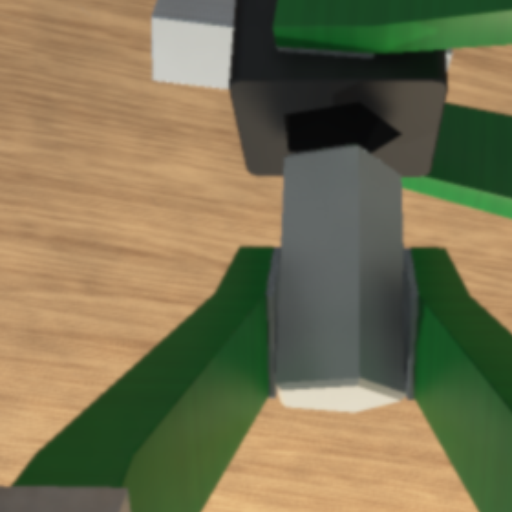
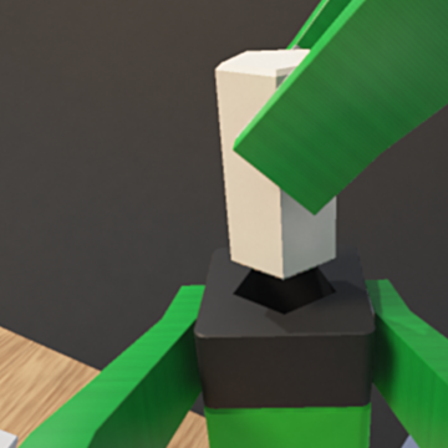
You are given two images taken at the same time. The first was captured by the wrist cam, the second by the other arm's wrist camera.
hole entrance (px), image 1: [338, 134]
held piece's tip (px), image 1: [337, 170]
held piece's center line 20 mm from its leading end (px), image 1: [337, 269]
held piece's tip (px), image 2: [283, 254]
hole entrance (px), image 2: [284, 284]
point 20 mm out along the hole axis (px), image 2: [281, 206]
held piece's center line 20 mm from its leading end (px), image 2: [280, 171]
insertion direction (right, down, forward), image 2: [0.04, 0.88, 0.47]
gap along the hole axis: 7.9 mm
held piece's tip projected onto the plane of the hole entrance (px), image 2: [284, 284]
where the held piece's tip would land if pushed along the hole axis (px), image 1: [338, 134]
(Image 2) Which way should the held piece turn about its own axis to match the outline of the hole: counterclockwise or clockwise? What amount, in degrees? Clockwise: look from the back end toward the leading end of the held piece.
0 degrees
